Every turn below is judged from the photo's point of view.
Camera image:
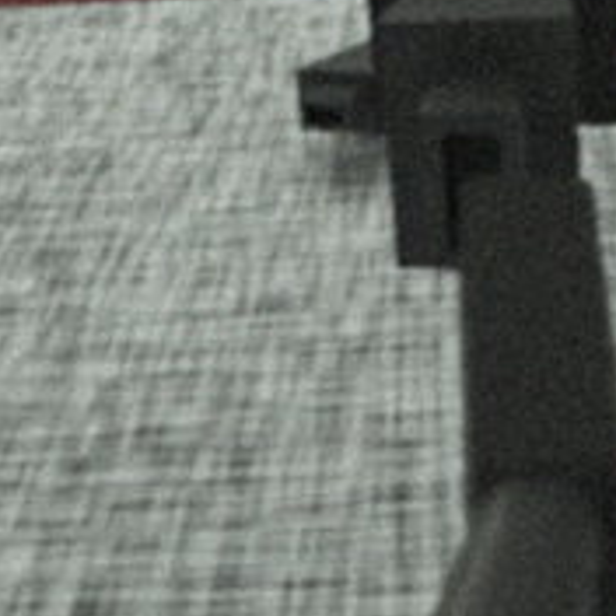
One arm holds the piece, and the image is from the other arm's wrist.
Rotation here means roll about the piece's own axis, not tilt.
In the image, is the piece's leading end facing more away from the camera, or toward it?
toward
